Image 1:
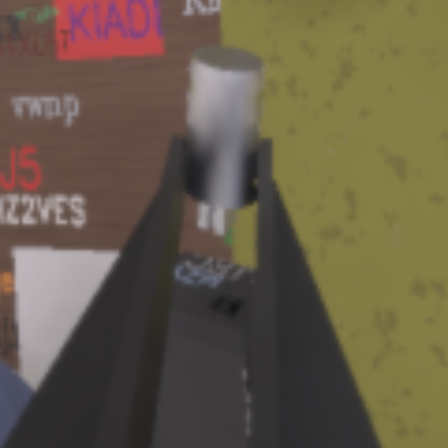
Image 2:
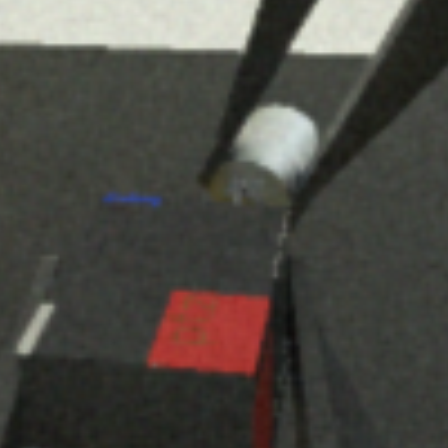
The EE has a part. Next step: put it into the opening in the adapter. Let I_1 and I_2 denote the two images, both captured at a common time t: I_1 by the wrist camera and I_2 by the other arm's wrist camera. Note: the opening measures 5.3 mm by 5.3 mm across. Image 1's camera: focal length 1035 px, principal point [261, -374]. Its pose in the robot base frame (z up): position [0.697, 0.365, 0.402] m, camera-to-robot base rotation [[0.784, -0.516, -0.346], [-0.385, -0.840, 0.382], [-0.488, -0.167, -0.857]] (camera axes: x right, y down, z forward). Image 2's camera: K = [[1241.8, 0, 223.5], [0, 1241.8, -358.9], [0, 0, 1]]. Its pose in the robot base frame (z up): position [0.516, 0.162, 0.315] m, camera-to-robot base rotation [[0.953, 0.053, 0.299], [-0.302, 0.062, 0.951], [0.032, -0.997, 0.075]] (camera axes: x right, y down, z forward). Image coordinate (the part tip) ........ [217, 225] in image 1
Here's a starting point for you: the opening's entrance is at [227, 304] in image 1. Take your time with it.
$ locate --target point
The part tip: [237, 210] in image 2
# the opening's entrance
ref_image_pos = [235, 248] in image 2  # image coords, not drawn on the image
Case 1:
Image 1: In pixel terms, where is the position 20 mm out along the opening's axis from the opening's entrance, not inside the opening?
[223, 175]
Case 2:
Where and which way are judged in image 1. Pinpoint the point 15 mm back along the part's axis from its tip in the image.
[223, 135]
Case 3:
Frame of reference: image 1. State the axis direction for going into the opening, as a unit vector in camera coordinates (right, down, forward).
[0.04, 0.99, -0.12]
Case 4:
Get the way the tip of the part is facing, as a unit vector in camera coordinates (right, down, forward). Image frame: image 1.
[-0.06, 1.00, 0.00]
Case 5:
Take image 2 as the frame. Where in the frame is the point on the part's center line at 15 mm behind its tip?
[263, 165]
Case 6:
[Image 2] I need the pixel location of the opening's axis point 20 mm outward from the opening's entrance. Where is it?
[253, 188]
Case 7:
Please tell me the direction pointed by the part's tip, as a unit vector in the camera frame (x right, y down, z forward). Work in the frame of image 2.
[-0.30, 0.06, -0.95]
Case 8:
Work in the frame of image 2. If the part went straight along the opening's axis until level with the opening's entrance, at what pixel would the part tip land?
[226, 247]
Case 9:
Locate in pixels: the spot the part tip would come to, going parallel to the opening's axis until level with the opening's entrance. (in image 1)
[220, 302]
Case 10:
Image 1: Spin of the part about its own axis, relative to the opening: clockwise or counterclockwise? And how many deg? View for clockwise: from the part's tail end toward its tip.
Hard to tell from this view: somewhere between 12 degrees clockwise and 22 degrees counterclockwise. I'd look again from closer, or from another side.
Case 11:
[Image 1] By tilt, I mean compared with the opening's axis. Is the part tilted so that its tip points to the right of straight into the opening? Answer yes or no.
no
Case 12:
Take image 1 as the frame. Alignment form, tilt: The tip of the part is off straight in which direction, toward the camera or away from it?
The tip is off straight by 8° away from the camera.
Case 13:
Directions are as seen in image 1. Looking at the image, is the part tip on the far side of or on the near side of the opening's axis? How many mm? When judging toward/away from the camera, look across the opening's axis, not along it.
far side, 0.8 mm
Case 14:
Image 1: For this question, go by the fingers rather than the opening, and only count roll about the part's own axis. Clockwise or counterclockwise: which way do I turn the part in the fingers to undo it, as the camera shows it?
counterclockwise
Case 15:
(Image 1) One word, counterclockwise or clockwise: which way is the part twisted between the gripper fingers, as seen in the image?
clockwise
